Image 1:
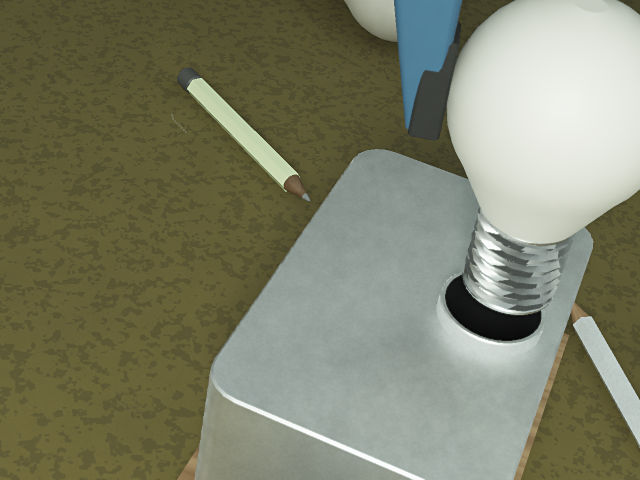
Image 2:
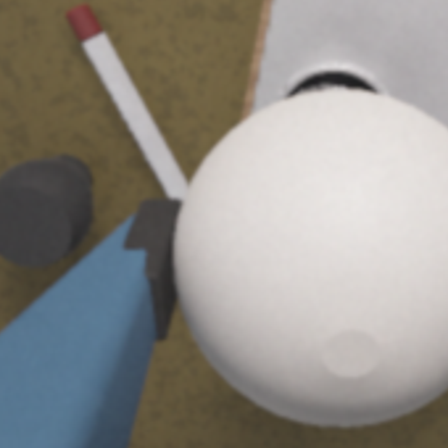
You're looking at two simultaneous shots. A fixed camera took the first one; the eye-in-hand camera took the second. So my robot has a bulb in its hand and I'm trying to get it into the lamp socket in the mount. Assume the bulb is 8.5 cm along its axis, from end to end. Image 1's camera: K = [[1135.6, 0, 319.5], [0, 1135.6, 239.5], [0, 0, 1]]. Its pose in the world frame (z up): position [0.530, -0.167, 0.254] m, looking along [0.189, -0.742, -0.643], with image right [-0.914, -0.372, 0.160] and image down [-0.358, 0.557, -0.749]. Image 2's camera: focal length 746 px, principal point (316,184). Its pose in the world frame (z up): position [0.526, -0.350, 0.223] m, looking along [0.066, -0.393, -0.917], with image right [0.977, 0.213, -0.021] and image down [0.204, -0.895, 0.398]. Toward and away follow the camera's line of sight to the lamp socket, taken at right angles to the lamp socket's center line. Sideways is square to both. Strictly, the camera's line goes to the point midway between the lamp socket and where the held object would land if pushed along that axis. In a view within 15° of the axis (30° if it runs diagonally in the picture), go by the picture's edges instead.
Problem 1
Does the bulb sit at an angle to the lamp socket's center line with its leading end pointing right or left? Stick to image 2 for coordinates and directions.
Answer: Left
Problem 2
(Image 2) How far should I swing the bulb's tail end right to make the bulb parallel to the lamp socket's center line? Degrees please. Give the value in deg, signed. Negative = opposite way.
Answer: -3
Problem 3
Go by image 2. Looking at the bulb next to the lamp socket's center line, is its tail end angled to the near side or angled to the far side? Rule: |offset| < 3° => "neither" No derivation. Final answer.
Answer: neither
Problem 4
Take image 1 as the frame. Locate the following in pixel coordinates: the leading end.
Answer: (507,284)
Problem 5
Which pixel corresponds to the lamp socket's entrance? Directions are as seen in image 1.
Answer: (493,305)
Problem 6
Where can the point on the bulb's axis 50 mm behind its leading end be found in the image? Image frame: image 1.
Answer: (552,133)
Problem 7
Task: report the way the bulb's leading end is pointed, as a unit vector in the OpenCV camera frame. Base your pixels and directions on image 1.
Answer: [-0.11, 0.76, 0.64]
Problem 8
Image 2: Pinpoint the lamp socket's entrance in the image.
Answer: (333,124)
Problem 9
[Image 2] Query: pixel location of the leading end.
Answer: (325,135)
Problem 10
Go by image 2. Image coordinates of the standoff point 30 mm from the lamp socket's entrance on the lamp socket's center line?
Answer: (333,170)
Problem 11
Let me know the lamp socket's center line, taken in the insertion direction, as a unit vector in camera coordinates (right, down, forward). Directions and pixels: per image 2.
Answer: [0.02, -0.40, 0.92]
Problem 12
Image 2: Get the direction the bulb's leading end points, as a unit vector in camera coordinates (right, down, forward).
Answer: [-0.03, -0.40, 0.91]
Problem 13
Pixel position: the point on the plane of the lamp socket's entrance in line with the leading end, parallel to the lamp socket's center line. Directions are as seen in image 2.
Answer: (326,123)
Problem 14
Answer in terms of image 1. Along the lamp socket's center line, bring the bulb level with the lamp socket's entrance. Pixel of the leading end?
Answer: (499,307)
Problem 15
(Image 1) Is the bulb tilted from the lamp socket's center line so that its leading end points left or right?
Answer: Right
